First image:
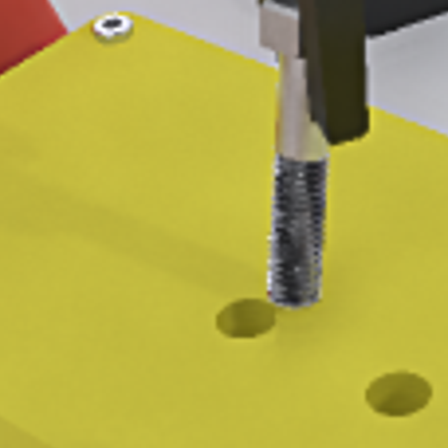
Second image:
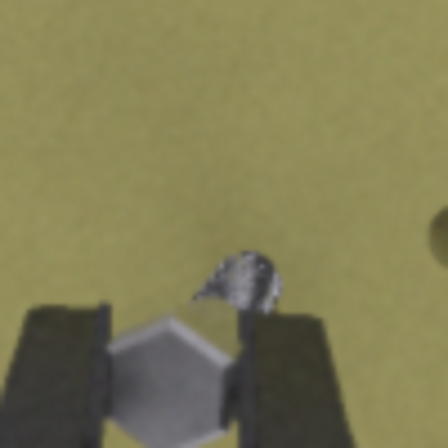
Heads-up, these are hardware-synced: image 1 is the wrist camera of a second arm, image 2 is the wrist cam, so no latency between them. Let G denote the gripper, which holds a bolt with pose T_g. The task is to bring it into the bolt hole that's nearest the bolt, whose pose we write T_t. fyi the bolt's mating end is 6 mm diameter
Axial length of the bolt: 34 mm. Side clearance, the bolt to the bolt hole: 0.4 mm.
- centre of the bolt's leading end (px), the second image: [249, 282]
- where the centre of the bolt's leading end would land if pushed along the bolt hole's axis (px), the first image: [294, 303]
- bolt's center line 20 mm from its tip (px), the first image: [303, 128]
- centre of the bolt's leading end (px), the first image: [293, 297]
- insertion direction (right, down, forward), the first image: [0.11, 0.83, 0.55]
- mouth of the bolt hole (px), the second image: [249, 333]
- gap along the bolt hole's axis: 1 mm
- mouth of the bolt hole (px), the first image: [246, 318]
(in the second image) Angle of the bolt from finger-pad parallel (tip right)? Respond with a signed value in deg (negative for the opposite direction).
12
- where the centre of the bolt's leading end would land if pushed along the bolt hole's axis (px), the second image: [250, 278]
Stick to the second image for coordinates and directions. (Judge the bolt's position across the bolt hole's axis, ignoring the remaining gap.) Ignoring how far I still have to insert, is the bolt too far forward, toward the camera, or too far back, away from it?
It's too far forward.
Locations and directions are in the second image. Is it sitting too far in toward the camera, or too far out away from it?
Too far in toward the camera
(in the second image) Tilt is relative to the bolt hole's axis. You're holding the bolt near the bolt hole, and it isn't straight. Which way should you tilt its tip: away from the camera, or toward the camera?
toward
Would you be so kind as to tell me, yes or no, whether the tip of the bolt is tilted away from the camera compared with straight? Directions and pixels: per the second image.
Yes
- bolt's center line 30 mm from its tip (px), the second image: [178, 375]
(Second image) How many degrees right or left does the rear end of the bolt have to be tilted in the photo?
9° right.
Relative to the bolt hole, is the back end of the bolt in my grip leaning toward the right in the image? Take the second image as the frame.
No
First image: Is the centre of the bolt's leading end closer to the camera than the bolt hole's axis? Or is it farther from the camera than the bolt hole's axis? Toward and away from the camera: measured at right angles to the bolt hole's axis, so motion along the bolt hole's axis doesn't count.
farther
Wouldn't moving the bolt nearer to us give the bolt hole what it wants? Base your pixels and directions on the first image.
Yes
